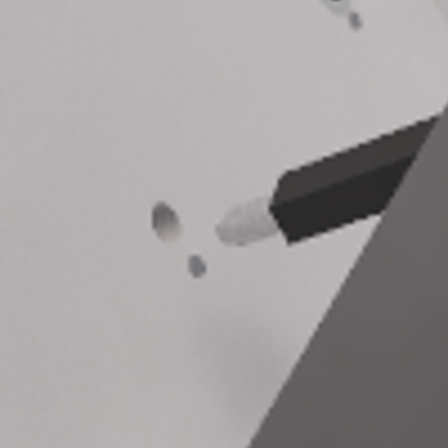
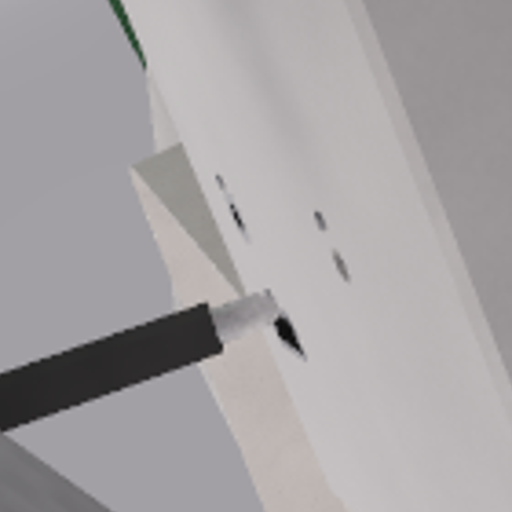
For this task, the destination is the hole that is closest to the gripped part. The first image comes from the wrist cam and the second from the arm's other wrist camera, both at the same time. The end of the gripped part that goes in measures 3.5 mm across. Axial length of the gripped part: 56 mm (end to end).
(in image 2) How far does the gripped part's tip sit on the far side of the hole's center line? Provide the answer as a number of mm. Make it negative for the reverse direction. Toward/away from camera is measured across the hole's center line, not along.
-4.8

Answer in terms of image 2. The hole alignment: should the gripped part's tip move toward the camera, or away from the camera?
Away

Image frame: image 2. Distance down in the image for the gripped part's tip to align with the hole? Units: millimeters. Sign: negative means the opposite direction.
-0.8

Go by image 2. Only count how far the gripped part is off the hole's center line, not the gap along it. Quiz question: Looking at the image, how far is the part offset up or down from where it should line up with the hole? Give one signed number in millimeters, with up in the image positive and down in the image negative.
-0.8 mm

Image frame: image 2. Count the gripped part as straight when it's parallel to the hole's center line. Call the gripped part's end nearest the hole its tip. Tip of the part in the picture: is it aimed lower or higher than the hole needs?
lower

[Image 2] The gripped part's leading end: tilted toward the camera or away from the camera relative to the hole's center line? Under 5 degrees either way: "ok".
Toward

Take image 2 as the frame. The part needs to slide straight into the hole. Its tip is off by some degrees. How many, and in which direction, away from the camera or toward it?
9 degrees, toward the camera.
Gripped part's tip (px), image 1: (220, 232)
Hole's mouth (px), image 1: (166, 224)
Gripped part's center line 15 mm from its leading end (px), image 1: (379, 175)
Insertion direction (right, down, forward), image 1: [-0.86, 0.29, 0.41]
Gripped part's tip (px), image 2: (277, 304)
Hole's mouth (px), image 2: (340, 265)
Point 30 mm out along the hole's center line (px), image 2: (61, 397)
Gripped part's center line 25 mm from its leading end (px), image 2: (29, 392)
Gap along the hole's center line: 8.0 mm
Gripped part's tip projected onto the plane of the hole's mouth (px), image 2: (353, 268)
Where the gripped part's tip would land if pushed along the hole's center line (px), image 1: (146, 258)

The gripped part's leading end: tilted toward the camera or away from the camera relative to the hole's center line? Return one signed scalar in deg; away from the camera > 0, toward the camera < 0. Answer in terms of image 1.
-11

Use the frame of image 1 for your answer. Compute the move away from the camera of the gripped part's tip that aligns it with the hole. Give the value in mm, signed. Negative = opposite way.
4.3
